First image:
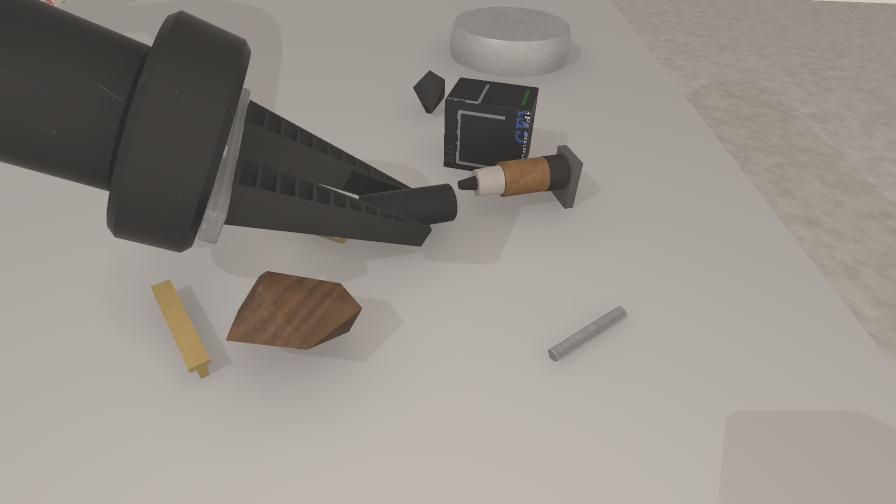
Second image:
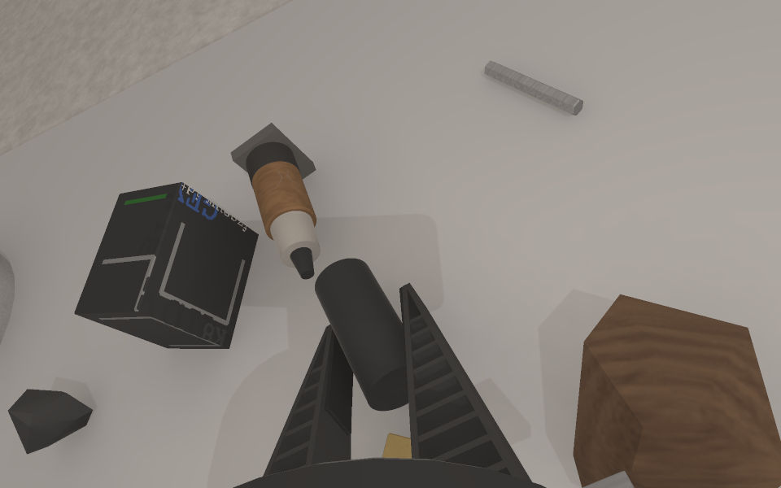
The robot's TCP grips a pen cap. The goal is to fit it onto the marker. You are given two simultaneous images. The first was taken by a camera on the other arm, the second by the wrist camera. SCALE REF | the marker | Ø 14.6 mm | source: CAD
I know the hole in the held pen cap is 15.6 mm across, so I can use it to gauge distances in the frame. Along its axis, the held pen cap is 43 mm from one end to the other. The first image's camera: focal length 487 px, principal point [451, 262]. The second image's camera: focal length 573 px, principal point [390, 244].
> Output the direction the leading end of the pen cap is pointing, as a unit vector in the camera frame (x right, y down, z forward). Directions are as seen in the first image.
[0.91, -0.19, 0.37]
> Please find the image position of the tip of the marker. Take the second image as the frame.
[307, 274]
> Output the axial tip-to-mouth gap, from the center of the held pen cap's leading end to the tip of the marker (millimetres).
7.3 mm
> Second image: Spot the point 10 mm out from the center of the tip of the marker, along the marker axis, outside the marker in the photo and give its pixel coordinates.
[315, 299]
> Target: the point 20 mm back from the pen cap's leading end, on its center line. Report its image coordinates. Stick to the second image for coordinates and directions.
[366, 325]
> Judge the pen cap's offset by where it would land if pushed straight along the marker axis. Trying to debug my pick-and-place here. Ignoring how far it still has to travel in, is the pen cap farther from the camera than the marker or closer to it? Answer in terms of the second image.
Closer
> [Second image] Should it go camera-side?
No.
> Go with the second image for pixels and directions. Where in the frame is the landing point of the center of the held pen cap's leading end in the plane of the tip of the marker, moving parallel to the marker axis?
[335, 262]
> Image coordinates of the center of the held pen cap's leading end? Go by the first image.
[449, 202]
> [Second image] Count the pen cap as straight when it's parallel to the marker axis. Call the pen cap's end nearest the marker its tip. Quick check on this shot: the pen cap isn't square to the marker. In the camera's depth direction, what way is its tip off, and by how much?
Away from the camera, 7.7°
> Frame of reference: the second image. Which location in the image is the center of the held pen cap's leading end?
[342, 280]
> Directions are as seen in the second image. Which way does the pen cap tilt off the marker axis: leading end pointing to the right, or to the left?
Left
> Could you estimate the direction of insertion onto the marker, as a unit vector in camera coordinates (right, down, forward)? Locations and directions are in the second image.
[-0.34, -0.73, 0.59]
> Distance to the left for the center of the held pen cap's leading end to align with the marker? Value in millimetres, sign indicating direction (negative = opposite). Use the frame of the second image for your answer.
+9.7
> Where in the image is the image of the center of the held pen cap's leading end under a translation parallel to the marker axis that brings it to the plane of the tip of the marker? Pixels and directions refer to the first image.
[464, 200]
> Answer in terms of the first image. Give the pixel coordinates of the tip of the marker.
[458, 185]
